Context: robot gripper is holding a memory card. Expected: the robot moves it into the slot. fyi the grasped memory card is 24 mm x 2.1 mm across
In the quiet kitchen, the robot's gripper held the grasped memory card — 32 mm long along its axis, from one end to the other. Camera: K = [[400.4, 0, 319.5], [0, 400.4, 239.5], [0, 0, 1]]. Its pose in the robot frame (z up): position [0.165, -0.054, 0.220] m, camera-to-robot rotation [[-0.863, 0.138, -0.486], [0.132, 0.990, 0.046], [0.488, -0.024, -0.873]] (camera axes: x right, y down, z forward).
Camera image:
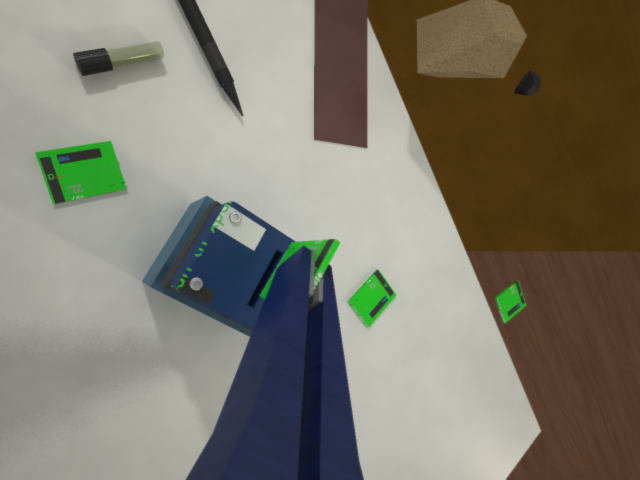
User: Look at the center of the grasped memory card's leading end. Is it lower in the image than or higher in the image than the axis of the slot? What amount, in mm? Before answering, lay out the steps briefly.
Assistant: Leading end at [278, 269], slot at [265, 278]
Gap along the axis ≈ 11.8 mm
Pushed straight in, it lands at [266, 268]
Its miss has a component of 9.9 px up in the image
Scale that way ≈ 2.5 px/mm
Offset = 9.9 / 2.5 = 4.0 mm
Answer: higher, 4.0 mm

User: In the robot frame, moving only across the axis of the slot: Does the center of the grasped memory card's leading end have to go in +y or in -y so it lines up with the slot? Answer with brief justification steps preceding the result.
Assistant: Move down in the image ≈ 4.0 mm, along [0.30, 0.95, 0.00]
Move away from the camera ≈ 0.3 mm, along [-0.95, 0.30, 0.00]
y: 4.0 × 0.95 + 0.3 × 0.3 = 3.9 mm
Answer: +y

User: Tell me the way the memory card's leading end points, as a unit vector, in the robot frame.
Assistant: [0.02, 0.01, -1.00]

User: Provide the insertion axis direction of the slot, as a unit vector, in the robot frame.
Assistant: [0.00, 0.00, -1.00]

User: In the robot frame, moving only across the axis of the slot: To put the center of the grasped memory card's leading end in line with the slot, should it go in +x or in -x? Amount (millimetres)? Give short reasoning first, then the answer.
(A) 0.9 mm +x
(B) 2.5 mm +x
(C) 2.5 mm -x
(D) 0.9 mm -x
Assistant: Move down in the image ≈ 4.0 mm, along [0.30, 0.95, 0.00]
Move away from the camera ≈ 0.3 mm, along [-0.95, 0.30, 0.00]
x: 4.0 × 0.3 + 0.3 × -0.95 = 0.9 mm
Answer: A

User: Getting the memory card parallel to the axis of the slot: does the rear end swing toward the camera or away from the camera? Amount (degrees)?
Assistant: toward, 1°

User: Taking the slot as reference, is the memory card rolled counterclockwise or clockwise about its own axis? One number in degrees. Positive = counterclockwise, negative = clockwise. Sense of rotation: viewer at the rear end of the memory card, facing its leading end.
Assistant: -4

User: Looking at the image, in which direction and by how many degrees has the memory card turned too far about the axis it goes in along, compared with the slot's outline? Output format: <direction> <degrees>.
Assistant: clockwise 4

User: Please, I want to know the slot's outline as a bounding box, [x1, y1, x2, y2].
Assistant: [247, 249, 283, 308]

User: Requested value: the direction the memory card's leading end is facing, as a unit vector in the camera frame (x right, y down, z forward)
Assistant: [-0.50, 0.04, 0.86]

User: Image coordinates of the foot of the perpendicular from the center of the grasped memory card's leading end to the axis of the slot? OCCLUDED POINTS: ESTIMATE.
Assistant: [277, 280]
